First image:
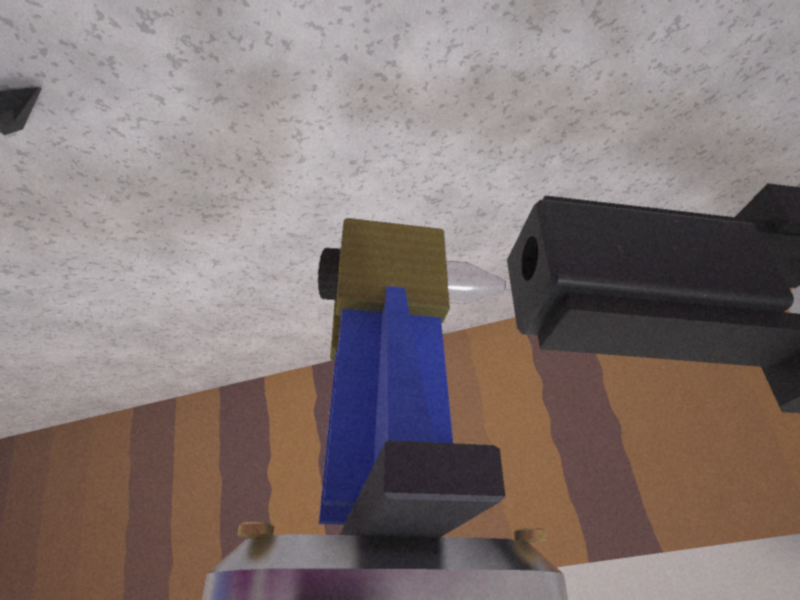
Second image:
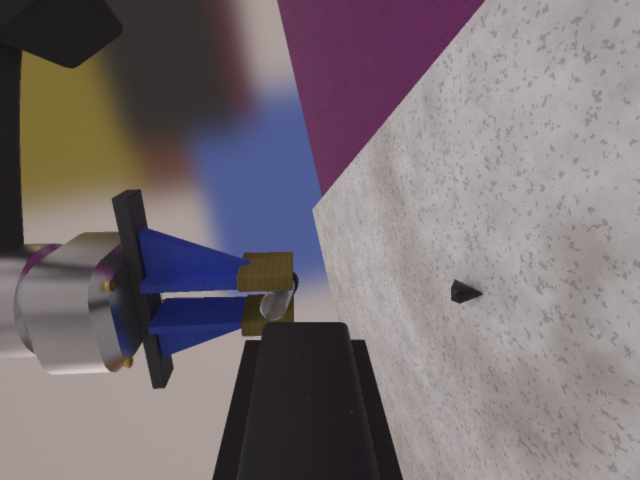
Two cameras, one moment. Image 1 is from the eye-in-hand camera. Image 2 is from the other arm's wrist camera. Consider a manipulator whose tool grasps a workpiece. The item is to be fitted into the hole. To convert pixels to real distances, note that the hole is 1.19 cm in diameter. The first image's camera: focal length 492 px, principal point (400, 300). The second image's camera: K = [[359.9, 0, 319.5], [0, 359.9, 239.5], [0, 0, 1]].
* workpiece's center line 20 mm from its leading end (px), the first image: (421, 280)
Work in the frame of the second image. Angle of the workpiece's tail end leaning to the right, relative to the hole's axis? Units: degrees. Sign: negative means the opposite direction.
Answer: 6
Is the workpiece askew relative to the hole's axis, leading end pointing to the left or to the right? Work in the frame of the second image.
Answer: left
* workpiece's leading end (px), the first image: (505, 285)
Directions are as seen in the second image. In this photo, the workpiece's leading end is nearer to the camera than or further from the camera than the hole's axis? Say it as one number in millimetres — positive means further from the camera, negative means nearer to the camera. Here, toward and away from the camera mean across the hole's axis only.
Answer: -4.4
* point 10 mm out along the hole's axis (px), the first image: (492, 254)
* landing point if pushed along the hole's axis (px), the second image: (265, 333)
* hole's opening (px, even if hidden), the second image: (307, 346)
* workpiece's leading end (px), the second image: (268, 317)
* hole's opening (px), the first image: (529, 258)
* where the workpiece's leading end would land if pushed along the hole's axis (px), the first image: (545, 289)
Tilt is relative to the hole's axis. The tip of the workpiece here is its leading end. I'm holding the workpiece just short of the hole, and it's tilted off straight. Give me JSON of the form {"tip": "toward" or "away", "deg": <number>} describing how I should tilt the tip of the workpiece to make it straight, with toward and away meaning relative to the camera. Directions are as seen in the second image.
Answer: {"tip": "away", "deg": 9}
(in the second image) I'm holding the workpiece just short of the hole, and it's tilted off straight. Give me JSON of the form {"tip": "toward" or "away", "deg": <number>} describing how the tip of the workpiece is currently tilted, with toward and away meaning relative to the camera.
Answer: {"tip": "toward", "deg": 9}
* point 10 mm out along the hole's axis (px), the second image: (307, 329)
